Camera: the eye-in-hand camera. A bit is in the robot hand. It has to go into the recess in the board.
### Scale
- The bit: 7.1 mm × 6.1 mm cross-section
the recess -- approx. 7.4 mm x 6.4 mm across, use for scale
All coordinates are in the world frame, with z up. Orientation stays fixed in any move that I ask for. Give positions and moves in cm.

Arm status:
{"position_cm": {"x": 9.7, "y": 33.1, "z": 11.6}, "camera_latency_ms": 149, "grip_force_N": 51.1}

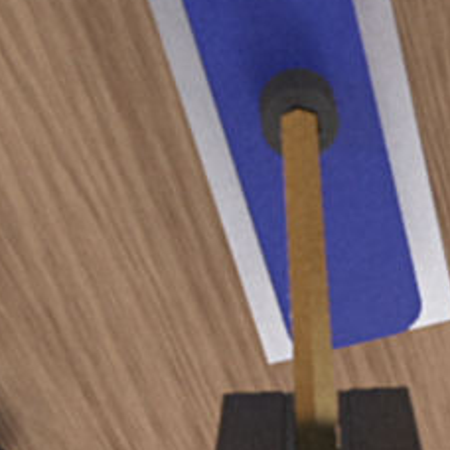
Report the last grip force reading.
51.1 N
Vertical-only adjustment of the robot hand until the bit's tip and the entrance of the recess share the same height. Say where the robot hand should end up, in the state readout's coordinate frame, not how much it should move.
{"x": 9.7, "y": 33.1, "z": 11.4}
